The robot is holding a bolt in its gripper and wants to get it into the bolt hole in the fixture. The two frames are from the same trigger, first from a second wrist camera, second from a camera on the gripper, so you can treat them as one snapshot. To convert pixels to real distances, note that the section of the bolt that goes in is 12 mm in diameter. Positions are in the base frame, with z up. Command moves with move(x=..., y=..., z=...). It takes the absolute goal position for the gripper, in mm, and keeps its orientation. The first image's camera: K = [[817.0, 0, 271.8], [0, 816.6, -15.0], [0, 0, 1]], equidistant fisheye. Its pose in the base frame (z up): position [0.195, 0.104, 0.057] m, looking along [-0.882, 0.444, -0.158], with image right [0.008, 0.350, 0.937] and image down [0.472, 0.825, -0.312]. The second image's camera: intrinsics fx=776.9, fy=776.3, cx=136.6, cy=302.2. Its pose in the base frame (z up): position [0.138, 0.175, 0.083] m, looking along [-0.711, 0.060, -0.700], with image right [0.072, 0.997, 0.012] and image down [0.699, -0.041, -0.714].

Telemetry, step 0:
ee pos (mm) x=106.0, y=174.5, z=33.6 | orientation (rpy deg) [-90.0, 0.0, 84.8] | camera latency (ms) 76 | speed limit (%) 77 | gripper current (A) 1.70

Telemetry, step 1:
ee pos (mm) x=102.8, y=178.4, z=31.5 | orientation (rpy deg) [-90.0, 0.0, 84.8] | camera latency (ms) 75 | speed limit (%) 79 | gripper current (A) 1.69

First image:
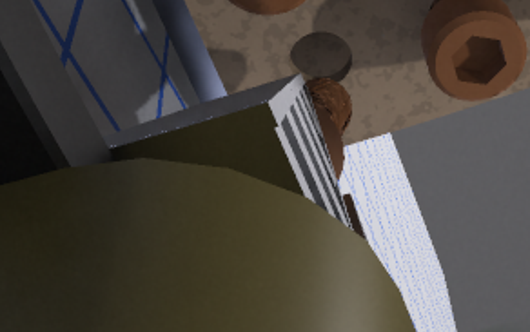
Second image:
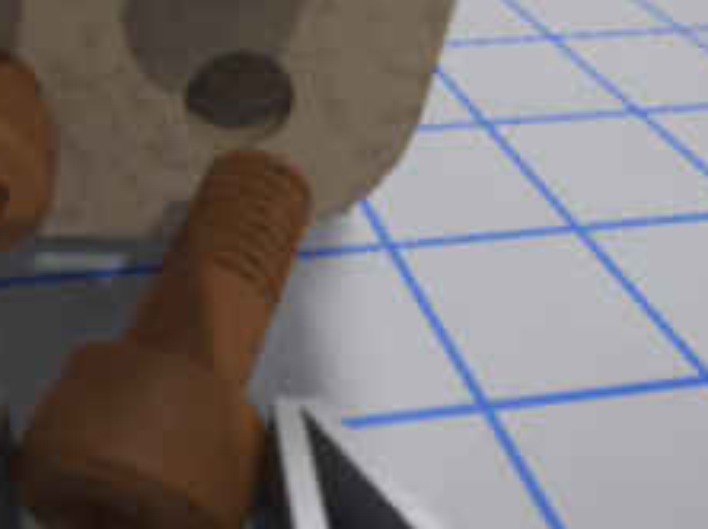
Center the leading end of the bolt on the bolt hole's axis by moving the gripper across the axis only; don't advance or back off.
move(x=102.7, y=177.5, z=32.0)
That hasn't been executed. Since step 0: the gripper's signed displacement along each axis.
x=-3.2, y=3.9, z=-2.1
